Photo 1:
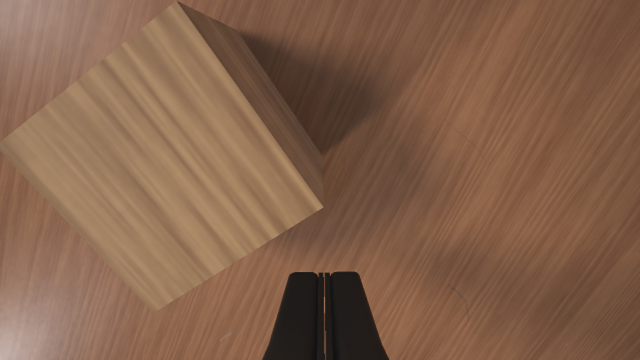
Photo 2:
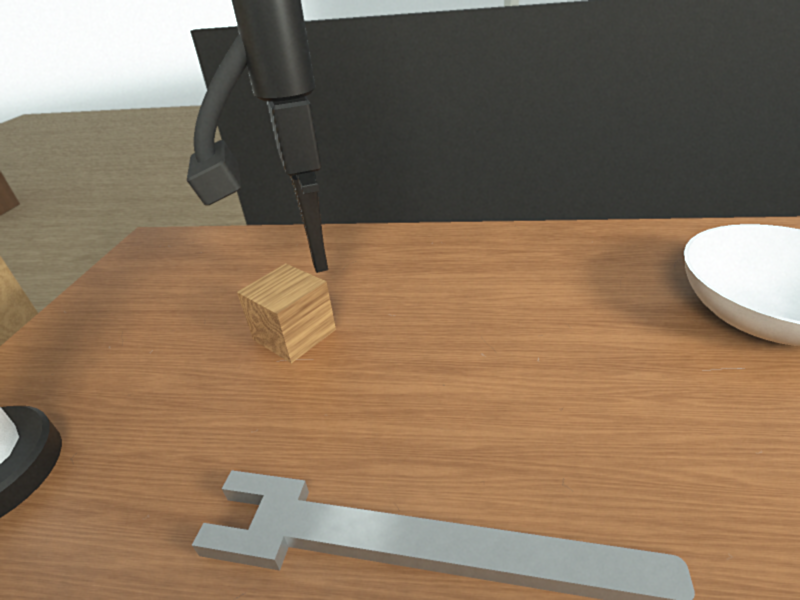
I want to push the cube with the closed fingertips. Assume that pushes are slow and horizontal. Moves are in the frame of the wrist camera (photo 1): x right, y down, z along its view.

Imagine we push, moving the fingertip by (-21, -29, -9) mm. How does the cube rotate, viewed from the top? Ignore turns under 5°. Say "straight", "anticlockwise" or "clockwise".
anticlockwise

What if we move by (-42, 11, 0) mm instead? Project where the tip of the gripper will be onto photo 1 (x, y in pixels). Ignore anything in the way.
(173, 331)
